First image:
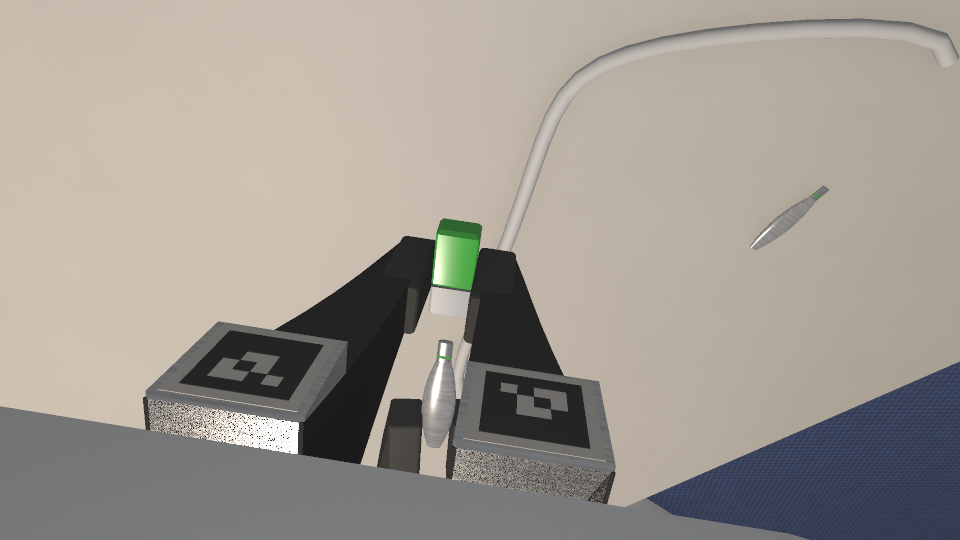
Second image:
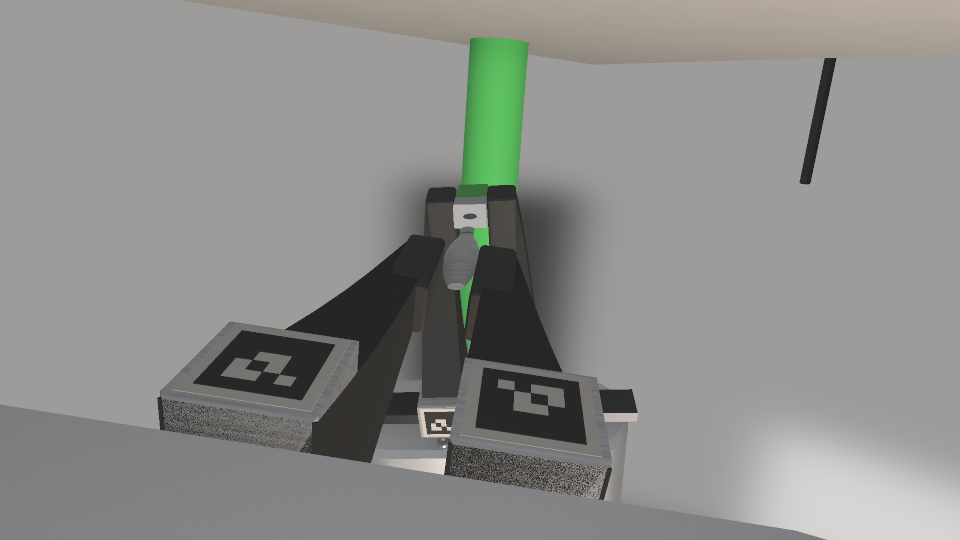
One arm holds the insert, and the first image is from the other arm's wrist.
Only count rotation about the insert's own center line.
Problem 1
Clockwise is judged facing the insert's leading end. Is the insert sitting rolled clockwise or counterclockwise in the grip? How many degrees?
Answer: Clockwise, 10°
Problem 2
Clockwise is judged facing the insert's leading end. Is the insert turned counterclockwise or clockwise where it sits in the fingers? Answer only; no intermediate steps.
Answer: Clockwise
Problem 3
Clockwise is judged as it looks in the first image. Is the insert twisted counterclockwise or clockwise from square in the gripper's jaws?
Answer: Clockwise
